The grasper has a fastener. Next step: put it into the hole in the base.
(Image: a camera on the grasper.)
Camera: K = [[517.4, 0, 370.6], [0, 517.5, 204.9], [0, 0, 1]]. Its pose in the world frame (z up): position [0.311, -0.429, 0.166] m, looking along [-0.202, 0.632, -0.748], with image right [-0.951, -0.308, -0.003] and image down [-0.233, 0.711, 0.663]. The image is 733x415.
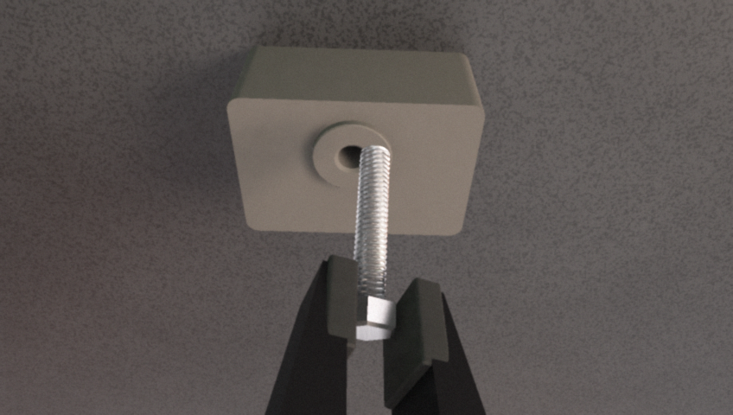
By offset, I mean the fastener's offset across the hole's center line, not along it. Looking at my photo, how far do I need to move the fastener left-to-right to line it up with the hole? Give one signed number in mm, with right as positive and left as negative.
-7 mm
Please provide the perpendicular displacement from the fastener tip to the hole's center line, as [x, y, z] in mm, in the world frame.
[2.6, 15.0, 0.0]
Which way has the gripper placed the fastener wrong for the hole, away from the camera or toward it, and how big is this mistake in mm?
Toward the camera, 14 mm.
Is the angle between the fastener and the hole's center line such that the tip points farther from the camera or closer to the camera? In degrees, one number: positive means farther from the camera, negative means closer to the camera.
-19
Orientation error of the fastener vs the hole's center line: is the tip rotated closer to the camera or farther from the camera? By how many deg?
closer, 19°
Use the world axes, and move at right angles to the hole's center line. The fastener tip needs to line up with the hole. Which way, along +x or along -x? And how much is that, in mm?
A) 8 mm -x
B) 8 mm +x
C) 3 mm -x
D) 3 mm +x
D
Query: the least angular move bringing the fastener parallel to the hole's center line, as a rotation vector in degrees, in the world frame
[19, 4, 0]
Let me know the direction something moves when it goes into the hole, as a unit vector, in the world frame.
[0.00, 0.00, -1.00]
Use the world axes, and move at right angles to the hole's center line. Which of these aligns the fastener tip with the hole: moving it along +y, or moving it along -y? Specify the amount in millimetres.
+y, 15 mm
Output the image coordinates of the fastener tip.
[375, 152]
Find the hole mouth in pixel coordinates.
[352, 159]
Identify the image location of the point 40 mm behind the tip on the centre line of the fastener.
[368, 295]
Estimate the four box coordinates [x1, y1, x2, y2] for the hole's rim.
[337, 147, 366, 170]
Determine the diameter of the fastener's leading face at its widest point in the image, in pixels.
28 px
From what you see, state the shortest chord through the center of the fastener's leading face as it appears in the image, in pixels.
16 px
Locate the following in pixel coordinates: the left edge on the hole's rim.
[337, 158]
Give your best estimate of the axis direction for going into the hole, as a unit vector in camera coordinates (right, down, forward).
[0.00, -0.66, 0.75]
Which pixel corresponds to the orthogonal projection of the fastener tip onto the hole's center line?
[350, 191]
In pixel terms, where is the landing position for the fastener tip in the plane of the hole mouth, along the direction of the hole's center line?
[375, 122]
